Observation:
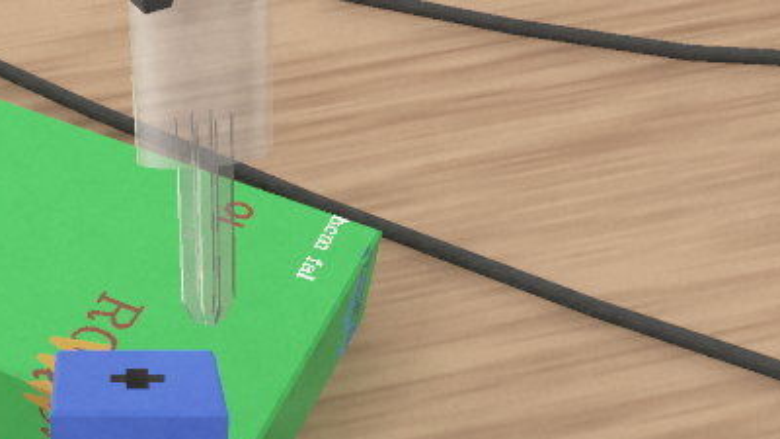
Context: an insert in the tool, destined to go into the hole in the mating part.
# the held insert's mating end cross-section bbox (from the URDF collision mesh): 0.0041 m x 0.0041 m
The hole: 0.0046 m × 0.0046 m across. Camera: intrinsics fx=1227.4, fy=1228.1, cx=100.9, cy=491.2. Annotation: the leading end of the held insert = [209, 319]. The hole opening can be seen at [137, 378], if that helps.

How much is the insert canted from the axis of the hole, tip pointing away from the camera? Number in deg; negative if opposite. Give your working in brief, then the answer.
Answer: If it were straight, the insert would be seen about 71° from end-on
It's seen about 62° from end-on
Its tail end leans 71 - 62 = 9° towards the camera, so its tip points away from the camera
So: 9
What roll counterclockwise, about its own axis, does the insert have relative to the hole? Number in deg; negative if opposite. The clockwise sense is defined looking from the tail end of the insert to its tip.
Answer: 4
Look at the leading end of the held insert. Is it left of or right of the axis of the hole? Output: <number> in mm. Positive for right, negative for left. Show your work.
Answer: Tip at [209, 319], hole at [137, 378]
Gap along the axis ≈ 6.1 mm
Pushed straight in, it lands at [206, 390]
Its miss has a component of 69.0 px right
Scale that way ≈ 11.95 px/mm
Offset = 69.0 / 11.95 = 5.8 mm
So: 5.8
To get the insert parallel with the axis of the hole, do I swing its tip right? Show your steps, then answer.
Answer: Tip at [209, 319]
20 mm back along its center line: [202, 68]
If it were straight, that would be at [219, 58]
The difference has a component of 18.0 px left
At about 13.91 px/mm, that's 18.0 / 13.91 = 1.3 mm
Its tail end leans asin(1.3 / 20) = 4° that way, so its tip points right
So: no
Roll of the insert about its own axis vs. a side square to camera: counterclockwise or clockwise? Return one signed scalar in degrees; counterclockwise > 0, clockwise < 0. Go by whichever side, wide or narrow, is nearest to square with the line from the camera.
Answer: 7
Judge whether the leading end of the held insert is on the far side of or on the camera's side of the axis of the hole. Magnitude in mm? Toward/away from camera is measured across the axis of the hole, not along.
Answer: camera's side, 2.2 mm
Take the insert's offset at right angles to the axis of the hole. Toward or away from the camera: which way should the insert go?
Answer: Away from the camera
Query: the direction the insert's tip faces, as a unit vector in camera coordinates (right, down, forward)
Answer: [0.07, 0.81, 0.58]
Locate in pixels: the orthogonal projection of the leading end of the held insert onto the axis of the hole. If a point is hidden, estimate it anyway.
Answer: [138, 309]
